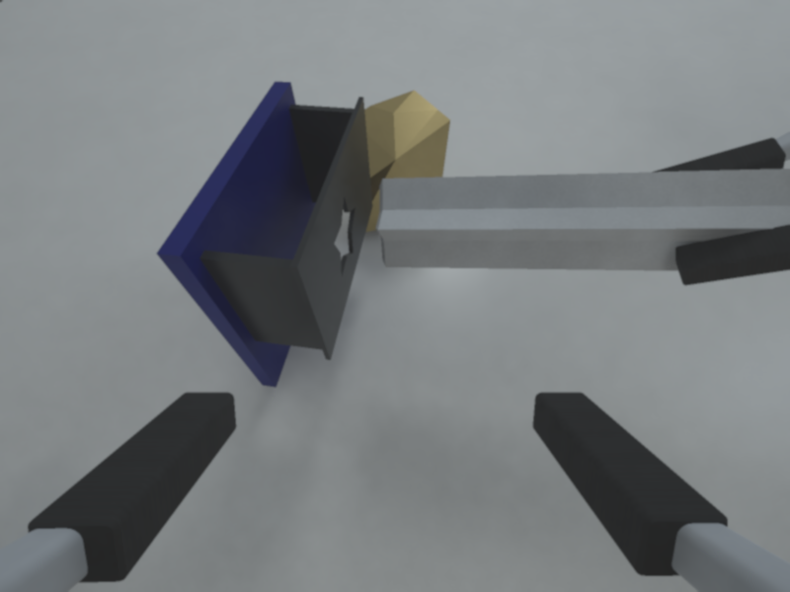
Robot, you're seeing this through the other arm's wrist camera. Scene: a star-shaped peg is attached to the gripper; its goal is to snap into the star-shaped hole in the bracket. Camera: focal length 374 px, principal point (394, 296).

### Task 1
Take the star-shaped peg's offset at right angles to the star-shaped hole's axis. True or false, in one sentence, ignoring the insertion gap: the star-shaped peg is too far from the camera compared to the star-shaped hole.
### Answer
False, it is not too far from the camera.

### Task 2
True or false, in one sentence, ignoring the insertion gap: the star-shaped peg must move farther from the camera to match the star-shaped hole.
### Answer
True, it must move farther from the camera.

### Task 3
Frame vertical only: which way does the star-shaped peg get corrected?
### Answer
Toward the bottom

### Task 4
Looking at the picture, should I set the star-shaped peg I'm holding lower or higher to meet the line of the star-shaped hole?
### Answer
lower

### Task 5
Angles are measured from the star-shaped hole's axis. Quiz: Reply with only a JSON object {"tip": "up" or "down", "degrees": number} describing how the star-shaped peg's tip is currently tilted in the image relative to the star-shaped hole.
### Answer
{"tip": "down", "degrees": 6}

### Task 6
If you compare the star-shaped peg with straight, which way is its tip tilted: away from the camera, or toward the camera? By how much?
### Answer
Away from the camera, 2 degrees

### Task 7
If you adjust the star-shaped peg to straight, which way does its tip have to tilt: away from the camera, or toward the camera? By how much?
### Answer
Toward the camera, 2 degrees

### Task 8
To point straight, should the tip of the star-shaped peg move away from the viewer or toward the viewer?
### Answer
toward
